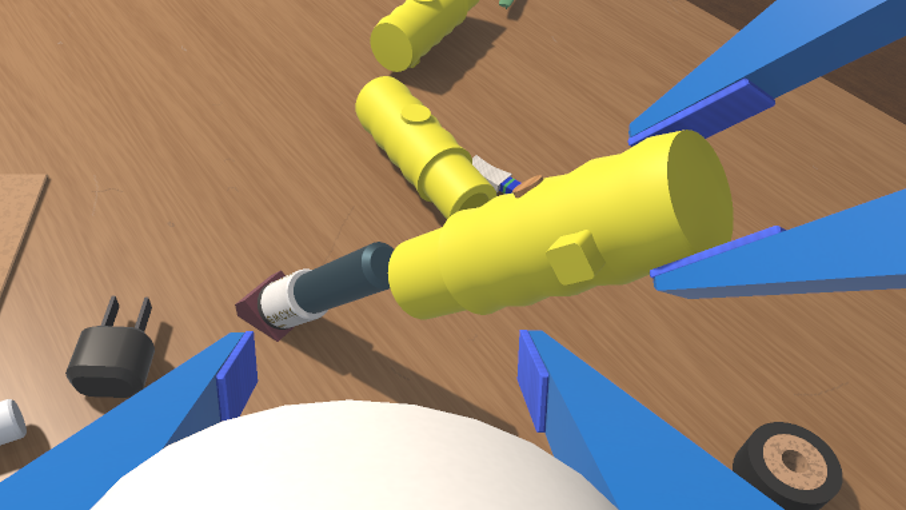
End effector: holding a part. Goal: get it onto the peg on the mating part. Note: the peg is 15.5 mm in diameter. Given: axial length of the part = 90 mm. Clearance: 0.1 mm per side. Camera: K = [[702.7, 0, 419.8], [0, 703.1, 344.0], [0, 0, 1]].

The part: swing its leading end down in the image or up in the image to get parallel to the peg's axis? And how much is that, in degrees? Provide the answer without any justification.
down, 1 deg
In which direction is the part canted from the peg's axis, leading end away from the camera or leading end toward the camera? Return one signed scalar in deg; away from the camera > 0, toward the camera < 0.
-4
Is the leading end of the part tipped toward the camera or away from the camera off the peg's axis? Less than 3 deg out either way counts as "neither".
toward
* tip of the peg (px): (385, 264)
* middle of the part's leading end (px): (419, 279)
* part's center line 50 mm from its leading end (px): (549, 240)
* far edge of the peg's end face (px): (399, 259)
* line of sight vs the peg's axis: 37 deg
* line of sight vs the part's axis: 43 deg
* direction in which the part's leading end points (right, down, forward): [-0.65, 0.13, 0.75]
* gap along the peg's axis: 14.0 mm
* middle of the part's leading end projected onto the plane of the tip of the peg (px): (393, 288)
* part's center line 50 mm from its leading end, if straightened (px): (540, 238)
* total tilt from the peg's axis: 4 deg
